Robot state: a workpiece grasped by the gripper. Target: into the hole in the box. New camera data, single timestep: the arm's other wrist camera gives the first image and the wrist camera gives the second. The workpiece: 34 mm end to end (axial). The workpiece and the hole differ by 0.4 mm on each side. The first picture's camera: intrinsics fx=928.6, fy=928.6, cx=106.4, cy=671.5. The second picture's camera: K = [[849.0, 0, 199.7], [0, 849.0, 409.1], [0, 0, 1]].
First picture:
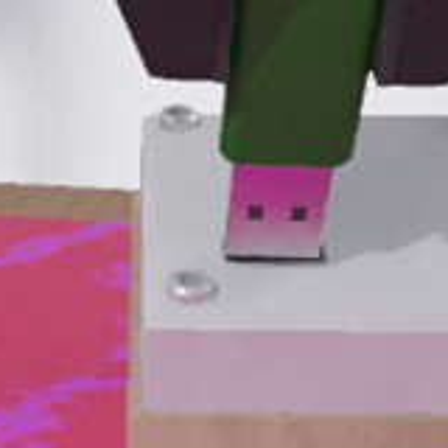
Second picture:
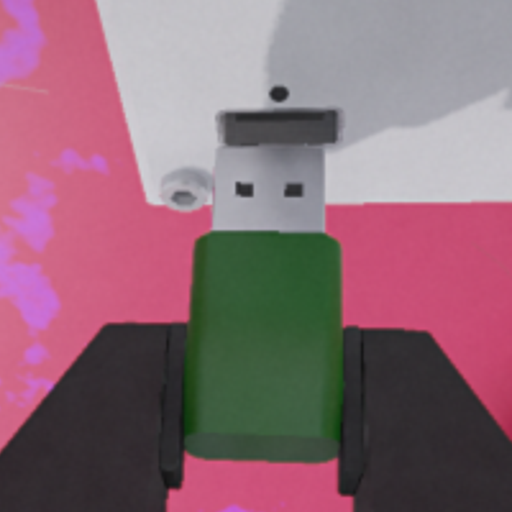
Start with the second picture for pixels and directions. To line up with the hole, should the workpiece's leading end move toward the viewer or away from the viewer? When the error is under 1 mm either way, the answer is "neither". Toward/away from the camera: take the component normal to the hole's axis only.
Toward

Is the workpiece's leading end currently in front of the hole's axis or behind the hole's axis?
Behind

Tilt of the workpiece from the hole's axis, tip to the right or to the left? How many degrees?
0.0°

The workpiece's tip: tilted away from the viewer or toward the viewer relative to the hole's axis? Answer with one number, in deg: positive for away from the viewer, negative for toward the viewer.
0.0

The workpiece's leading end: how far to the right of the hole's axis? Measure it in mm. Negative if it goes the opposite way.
-1

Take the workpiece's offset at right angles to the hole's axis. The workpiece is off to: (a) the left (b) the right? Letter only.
a
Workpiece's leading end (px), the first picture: (269, 248)
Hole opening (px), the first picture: (273, 250)
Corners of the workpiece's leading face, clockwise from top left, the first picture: (222, 237), (315, 240), (318, 259), (223, 256)
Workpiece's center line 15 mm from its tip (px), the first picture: (288, 123)
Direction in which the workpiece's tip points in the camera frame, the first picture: [0.00, 0.59, 0.81]
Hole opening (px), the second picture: (279, 128)
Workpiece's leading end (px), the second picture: (269, 159)
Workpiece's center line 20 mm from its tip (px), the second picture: (264, 318)
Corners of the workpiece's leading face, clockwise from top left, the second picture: (215, 146), (325, 147), (322, 173), (216, 172)
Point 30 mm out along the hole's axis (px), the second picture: (273, 378)
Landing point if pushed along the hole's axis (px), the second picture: (270, 145)
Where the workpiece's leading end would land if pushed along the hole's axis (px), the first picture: (267, 262)

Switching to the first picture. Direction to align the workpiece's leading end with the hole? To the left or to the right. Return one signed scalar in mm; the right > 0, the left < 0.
1
